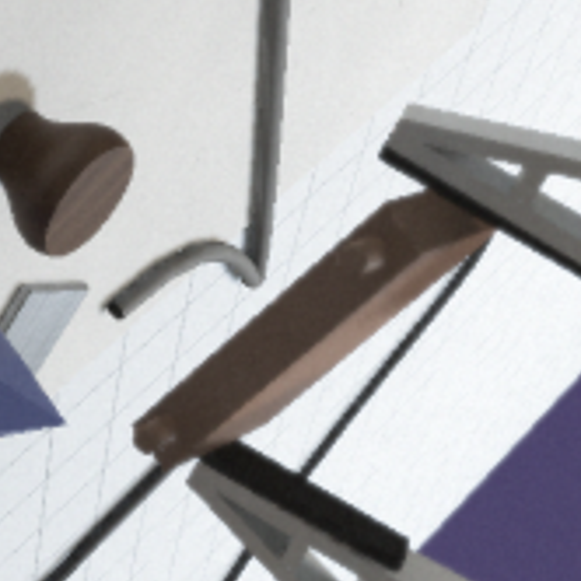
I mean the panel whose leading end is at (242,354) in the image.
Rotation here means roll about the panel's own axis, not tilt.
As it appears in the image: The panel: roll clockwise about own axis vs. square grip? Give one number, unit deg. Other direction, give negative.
+17

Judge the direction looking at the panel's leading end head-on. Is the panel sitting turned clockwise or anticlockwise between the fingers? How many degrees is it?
Clockwise, 17°

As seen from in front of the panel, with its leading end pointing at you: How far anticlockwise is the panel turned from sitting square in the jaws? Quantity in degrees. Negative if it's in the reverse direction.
-17

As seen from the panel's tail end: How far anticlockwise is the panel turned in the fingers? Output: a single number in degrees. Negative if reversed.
+17
